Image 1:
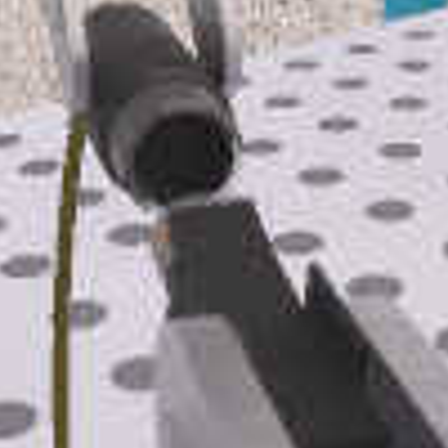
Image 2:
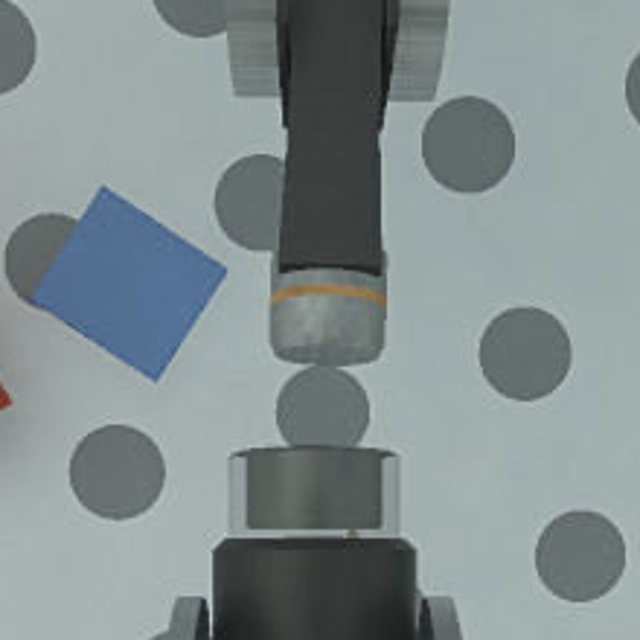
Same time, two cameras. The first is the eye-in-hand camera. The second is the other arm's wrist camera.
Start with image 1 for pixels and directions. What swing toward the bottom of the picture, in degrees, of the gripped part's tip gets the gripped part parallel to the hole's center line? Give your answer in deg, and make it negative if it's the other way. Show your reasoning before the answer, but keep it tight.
Tip at (195, 233)
30 mm back along its center line: (264, 378)
If it were straight, that would be at (273, 374)
The difference has a component of 3.1 px toward the bottom of the picture
At about 8.94 px/mm, that's 3.1 / 8.94 = 0.3 mm
Its rear end leans asin(0.3 / 30) = 1° that way, so its tip points toward the top of the picture
Answer: 1
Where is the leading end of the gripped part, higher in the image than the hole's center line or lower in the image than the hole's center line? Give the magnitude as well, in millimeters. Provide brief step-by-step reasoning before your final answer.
Tip at (195, 233), hole at (183, 162)
Gap along the axis ≈ 10.1 mm
Pushed straight in, it lands at (174, 197)
Its miss has a component of 35.7 px toward the bottom of the picture
Scale that way ≈ 7.38 px/mm
Offset = 35.7 / 7.38 = 4.8 mm
Answer: Lower, 4.8 mm
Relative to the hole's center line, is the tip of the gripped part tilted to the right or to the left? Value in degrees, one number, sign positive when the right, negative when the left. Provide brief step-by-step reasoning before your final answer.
Tip at (195, 233)
30 mm back along its center line: (264, 378)
If it were straight, that would be at (273, 374)
The difference has a component of 8.4 px to the left
At about 9.85 px/mm, that's 8.4 / 9.85 = 0.9 mm
Its rear end leans asin(0.9 / 30) = 2° that way, so its tip points to the right
Answer: 2
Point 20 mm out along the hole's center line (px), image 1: (229, 234)
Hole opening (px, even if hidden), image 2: (314, 454)
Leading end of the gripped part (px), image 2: (326, 356)
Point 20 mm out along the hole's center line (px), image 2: (314, 239)
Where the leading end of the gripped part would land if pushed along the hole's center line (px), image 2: (326, 459)
